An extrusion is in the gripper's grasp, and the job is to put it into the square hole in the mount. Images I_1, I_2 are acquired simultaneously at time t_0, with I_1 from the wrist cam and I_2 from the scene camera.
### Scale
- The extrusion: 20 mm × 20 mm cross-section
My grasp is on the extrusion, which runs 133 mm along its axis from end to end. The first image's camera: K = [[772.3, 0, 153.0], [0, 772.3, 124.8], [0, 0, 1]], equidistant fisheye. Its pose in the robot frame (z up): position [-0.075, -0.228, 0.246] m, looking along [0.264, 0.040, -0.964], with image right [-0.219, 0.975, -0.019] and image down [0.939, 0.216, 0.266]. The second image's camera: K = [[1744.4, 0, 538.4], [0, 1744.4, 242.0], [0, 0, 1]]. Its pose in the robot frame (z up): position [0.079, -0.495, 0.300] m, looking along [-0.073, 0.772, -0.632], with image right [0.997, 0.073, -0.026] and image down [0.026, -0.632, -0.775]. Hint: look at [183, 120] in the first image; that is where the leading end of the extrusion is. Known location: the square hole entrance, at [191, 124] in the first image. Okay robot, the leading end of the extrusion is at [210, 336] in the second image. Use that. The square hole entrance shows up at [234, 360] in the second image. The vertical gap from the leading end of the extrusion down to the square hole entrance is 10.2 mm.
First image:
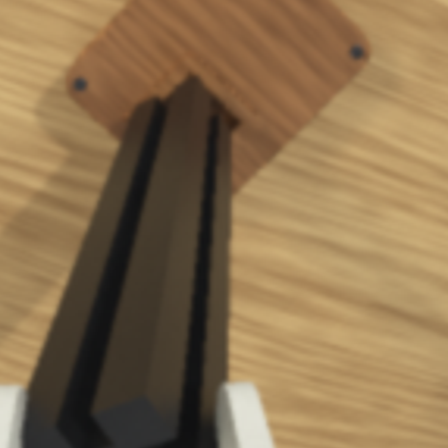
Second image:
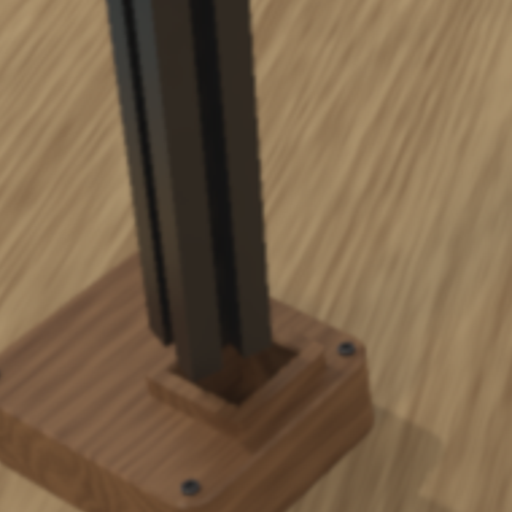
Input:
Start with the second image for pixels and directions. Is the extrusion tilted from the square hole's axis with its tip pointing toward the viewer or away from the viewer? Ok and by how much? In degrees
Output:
5° away
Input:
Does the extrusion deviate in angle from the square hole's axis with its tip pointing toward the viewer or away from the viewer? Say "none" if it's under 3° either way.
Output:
away
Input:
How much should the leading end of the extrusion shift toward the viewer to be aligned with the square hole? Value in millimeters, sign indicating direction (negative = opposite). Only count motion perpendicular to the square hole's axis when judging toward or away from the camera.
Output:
-2
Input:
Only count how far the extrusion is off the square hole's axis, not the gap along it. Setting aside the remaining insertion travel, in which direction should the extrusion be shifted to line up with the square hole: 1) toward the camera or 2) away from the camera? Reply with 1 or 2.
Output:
2
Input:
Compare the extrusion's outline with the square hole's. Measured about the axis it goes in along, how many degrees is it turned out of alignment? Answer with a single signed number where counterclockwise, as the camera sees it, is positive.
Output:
-18 degrees
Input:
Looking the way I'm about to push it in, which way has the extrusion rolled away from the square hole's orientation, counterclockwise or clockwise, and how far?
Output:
Clockwise, 18°.
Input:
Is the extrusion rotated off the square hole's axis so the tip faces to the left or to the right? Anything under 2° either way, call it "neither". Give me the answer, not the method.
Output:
left
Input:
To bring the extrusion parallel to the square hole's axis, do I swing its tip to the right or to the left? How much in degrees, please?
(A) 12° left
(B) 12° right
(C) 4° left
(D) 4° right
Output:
D
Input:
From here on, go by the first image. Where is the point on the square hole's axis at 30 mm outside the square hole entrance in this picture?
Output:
[194, 156]
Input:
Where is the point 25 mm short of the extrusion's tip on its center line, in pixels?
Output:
[177, 154]
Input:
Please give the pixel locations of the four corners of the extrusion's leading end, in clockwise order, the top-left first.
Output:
[134, 105], [198, 73], [232, 135], [169, 165]
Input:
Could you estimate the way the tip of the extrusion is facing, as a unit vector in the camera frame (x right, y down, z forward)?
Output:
[0.10, -0.34, 0.94]
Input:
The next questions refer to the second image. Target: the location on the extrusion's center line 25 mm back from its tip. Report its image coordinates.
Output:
[202, 256]
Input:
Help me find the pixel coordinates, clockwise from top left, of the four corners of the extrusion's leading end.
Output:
[149, 328], [227, 293], [272, 345], [193, 383]
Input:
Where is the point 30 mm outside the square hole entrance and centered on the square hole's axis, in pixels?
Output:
[216, 259]
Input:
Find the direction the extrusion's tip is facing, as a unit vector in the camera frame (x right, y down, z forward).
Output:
[-0.06, 0.73, 0.68]
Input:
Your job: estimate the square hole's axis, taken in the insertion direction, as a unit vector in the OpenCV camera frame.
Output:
[0.03, 0.77, 0.63]
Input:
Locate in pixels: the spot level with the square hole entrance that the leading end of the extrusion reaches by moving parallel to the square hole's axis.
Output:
[217, 370]
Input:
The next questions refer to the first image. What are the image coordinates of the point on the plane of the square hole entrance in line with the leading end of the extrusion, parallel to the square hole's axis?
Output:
[182, 111]
